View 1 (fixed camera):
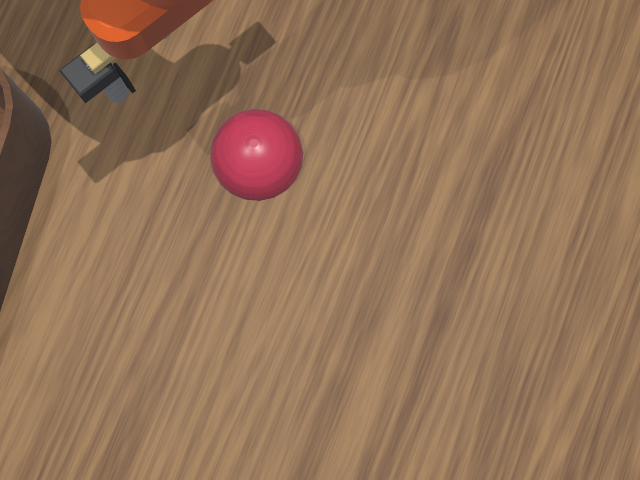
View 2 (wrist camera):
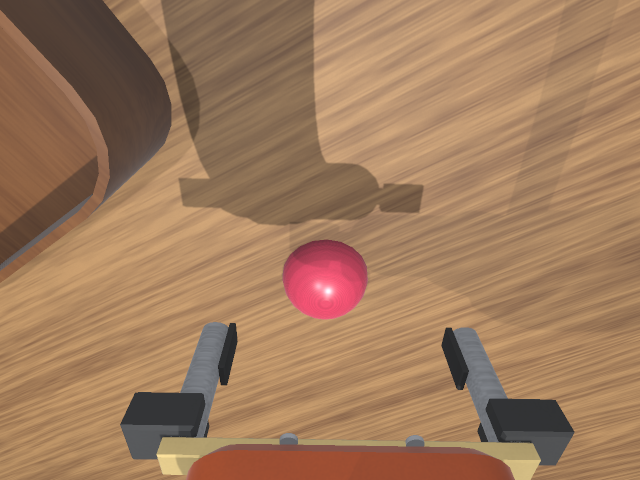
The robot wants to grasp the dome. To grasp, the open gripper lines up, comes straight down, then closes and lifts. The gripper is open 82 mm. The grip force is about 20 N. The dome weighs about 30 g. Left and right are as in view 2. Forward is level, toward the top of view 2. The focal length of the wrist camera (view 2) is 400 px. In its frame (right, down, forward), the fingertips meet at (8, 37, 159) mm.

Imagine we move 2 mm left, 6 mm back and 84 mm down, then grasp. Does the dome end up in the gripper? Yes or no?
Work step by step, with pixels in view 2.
Open fingertips: (260, 237) and (399, 241)
Their height above the table: 19 mm
Way in: clear.
Between the pads: nothing. They close 13 mm to the side of it.
Answer: No
